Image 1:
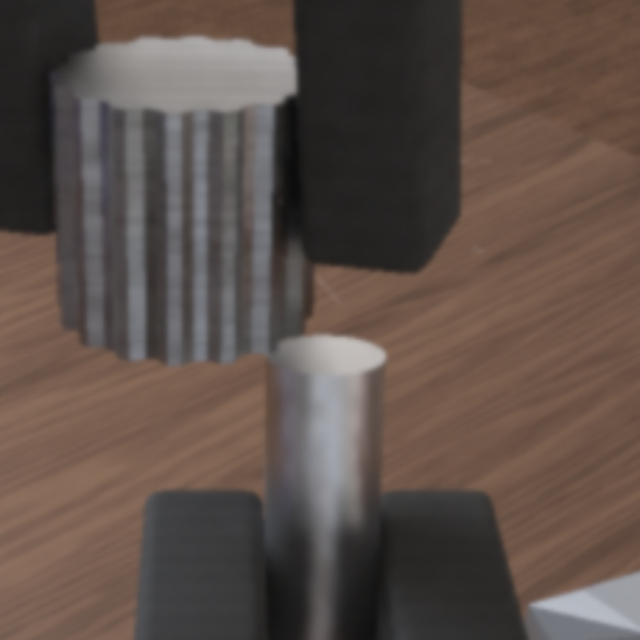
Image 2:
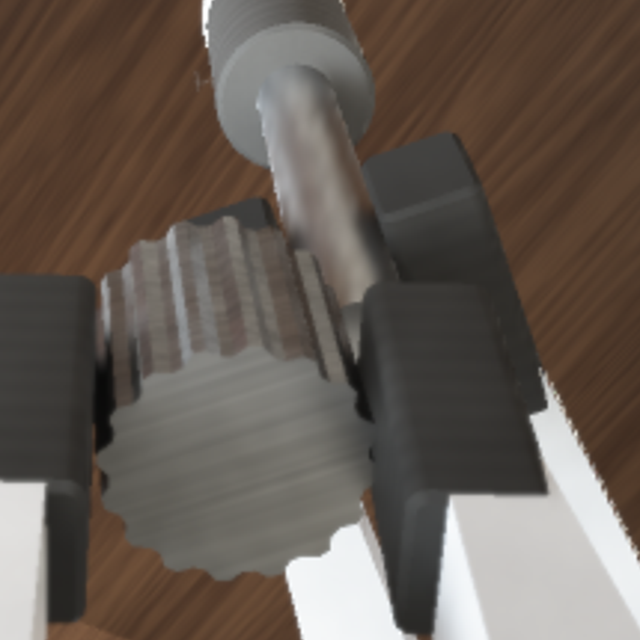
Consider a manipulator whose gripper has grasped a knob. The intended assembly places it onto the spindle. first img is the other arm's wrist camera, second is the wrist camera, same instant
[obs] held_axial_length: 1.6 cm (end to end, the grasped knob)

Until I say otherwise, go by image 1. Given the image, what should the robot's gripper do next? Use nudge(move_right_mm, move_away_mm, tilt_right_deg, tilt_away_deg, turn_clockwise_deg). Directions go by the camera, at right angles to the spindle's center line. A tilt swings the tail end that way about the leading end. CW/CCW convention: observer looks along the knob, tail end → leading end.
nudge(8.8, -5.5, -1, 7, 0)
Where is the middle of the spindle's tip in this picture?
(325, 354)
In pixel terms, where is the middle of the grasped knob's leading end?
(185, 309)
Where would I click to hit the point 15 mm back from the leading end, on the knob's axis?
(185, 83)
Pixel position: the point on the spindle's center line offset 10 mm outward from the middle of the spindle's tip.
(329, 195)
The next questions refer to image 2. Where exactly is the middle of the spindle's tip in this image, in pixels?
(366, 351)
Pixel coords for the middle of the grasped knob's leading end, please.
(214, 326)
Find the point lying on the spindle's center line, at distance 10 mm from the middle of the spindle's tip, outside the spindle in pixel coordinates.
(385, 422)
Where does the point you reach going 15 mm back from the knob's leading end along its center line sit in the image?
(237, 460)
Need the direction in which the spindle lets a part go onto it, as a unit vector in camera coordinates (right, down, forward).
[0.04, -0.30, 0.95]
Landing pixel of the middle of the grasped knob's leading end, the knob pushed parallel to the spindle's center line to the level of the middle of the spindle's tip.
(213, 319)
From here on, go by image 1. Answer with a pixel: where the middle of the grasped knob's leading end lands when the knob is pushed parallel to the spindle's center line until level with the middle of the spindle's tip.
(185, 326)
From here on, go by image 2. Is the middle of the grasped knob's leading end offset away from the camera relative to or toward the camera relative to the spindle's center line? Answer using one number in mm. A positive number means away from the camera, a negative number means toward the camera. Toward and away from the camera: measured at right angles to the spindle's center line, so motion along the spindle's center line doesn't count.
-4.2
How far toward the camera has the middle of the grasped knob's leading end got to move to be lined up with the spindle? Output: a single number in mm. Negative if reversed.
-4.2
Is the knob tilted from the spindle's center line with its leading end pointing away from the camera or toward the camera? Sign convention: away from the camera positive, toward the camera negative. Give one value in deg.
-7
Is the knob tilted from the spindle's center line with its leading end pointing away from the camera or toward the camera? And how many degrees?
Toward, 7°
